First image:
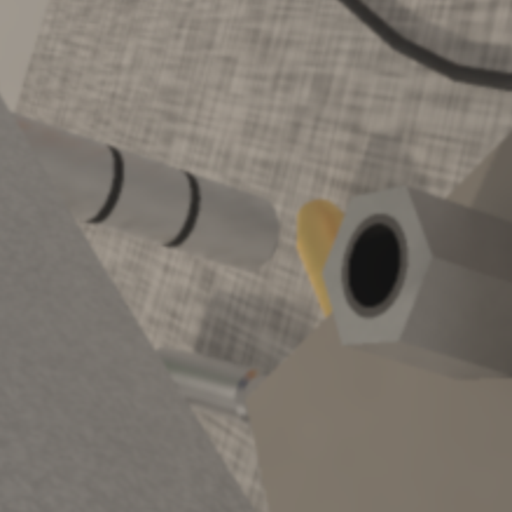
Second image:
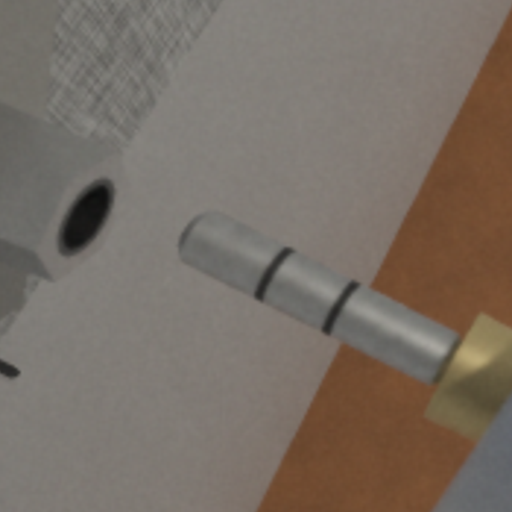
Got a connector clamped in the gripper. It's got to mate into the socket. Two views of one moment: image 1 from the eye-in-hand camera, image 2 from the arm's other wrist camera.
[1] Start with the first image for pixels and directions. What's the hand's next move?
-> Tilt the connector's rear end 4.7 degrees away from the viewer, pivoting on its leading end. Move the connector 0.6 mm toward the top of the picture and 2.6 mm toward the viewer. Then push it straight in.
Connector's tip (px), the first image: (263, 237)
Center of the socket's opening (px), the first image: (374, 265)
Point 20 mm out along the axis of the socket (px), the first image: (173, 200)
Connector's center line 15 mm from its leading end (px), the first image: (117, 189)
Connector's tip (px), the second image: (191, 231)
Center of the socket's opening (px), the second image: (86, 217)
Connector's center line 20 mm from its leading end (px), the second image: (368, 321)
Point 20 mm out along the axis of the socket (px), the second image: (279, 295)
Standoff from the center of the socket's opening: 9.5 mm
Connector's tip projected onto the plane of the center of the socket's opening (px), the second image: (98, 193)
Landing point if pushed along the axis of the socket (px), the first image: (354, 266)
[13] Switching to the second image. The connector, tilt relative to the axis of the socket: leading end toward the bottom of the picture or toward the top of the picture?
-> Up
